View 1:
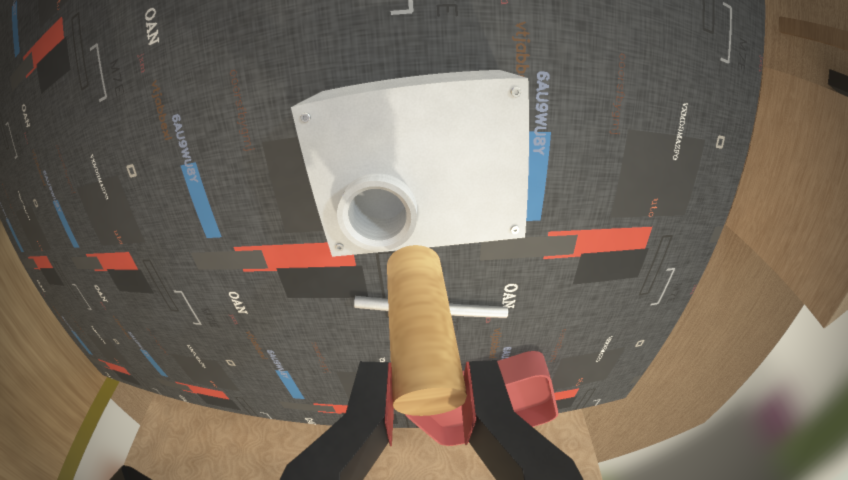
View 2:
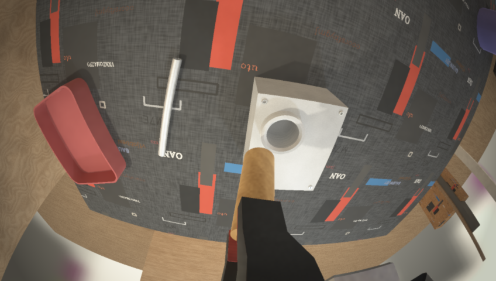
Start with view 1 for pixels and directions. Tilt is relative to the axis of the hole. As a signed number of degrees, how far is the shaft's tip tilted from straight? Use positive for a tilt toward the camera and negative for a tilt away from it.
+5°

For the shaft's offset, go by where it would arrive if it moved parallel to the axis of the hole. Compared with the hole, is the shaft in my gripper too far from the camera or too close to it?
It's too far from the camera.

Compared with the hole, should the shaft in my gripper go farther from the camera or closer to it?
It should go closer to the camera.

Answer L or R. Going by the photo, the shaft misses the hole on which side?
R

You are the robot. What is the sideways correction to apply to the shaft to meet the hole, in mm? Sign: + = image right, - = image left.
-17.5 mm

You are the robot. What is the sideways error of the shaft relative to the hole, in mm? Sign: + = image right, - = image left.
+17.5 mm

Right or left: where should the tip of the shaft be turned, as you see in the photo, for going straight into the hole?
right
